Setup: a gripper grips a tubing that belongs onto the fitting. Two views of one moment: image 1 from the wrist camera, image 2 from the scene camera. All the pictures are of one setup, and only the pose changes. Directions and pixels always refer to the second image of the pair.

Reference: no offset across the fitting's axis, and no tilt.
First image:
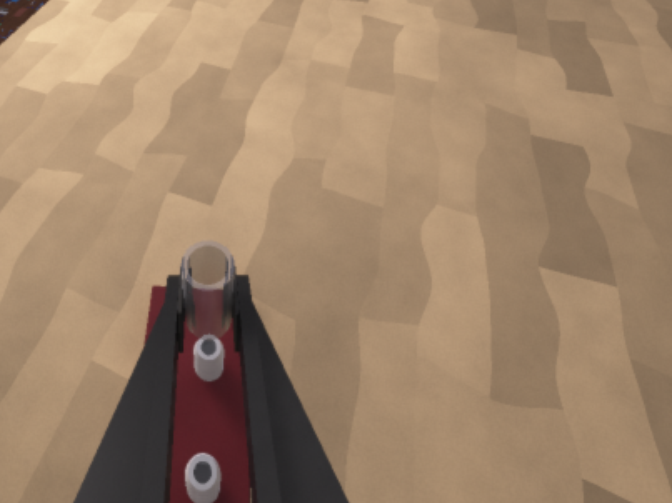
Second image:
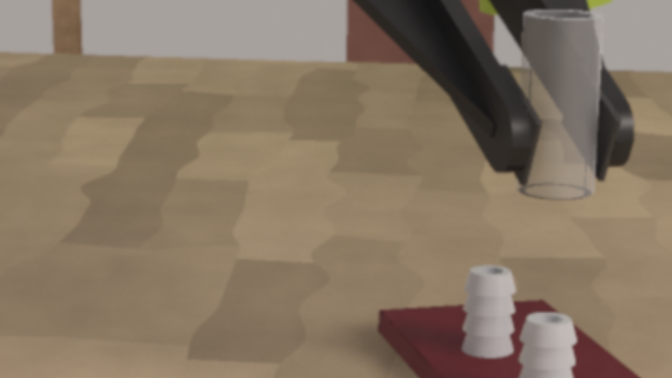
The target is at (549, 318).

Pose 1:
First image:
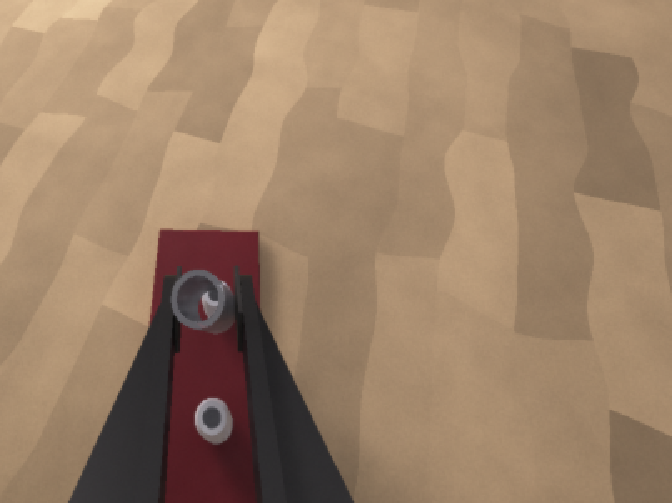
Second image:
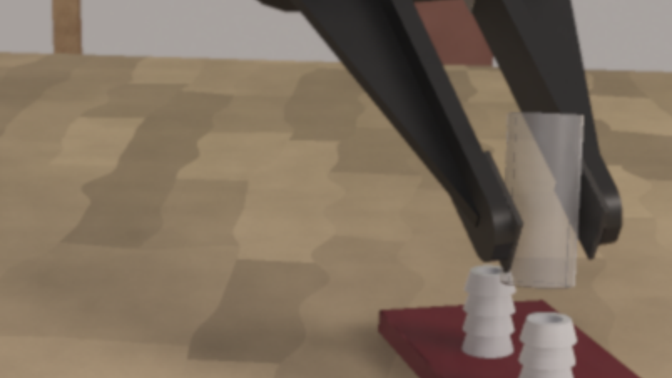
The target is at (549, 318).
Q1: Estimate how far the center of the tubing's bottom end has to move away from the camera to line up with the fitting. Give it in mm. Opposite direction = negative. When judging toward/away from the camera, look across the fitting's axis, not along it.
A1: -5.6
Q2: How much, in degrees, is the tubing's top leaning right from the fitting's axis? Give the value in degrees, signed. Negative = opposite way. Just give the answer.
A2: 0.2
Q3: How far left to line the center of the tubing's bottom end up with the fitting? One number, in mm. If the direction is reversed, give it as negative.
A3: -2.6
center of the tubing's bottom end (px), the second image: (537, 284)
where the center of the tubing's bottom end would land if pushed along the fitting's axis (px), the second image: (536, 309)
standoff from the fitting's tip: 5.1 mm

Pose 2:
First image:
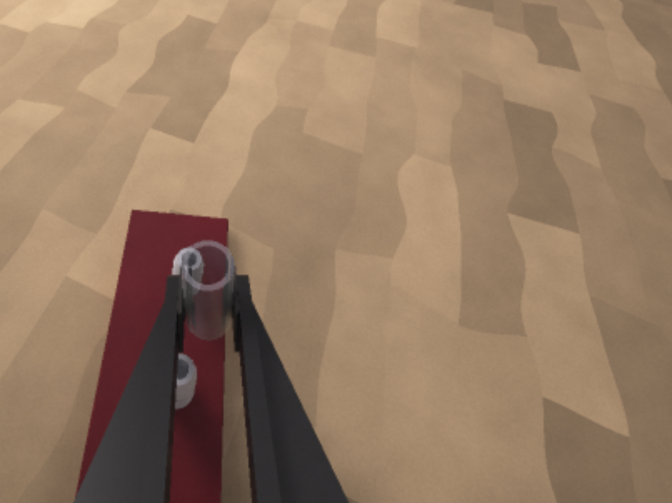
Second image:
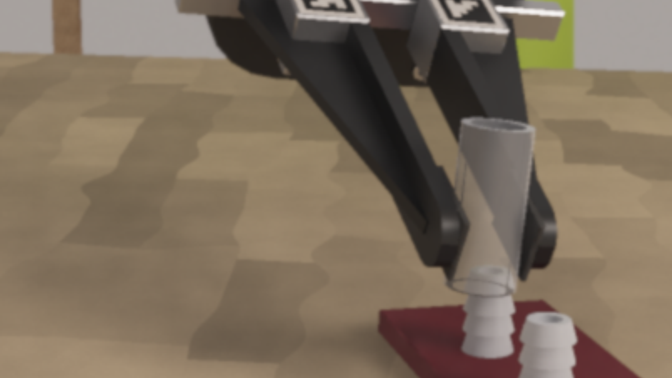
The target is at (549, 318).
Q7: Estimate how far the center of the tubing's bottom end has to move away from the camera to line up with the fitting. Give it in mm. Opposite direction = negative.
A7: -15.9
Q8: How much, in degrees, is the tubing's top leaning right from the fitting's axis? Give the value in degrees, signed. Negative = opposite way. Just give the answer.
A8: 4.5
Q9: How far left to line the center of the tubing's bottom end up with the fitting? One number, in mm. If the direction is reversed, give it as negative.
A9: -14.0
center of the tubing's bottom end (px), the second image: (479, 287)
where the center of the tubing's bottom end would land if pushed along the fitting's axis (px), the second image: (479, 293)
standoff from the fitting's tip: 1.1 mm

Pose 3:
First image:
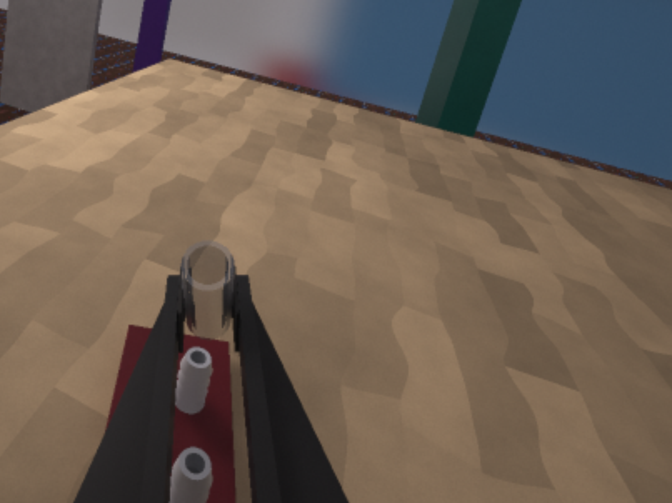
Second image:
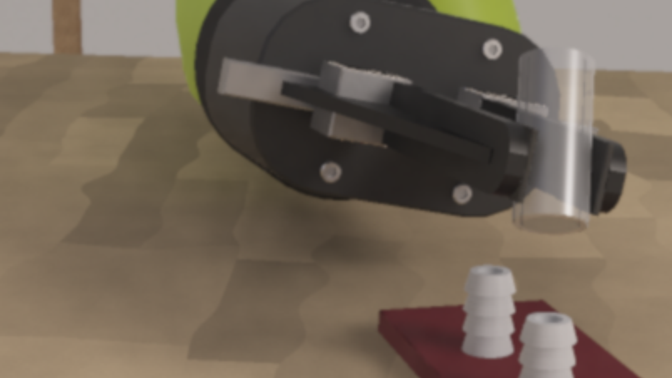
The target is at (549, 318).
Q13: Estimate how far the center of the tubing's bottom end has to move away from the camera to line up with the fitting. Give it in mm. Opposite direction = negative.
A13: -2.0
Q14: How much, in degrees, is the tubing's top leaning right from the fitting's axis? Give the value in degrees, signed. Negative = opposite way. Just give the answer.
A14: -0.4
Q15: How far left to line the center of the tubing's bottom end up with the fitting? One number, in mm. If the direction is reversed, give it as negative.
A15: -0.6
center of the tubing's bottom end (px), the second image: (550, 225)
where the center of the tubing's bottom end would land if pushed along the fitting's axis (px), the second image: (546, 315)
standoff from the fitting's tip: 18.2 mm

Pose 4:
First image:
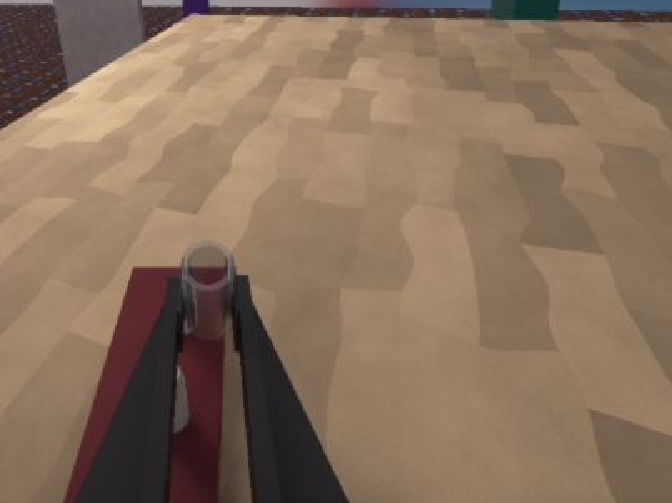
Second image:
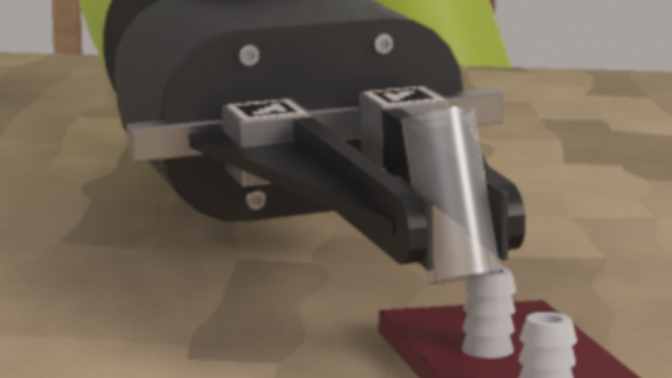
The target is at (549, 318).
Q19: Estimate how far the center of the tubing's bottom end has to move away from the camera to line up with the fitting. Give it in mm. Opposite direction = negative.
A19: -13.0
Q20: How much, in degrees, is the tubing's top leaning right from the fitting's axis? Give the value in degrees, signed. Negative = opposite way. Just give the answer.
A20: -11.4
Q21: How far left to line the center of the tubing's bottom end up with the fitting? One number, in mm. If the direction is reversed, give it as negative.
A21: -17.1
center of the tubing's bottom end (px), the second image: (463, 278)
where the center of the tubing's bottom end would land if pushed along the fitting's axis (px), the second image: (463, 296)
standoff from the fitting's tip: 3.8 mm
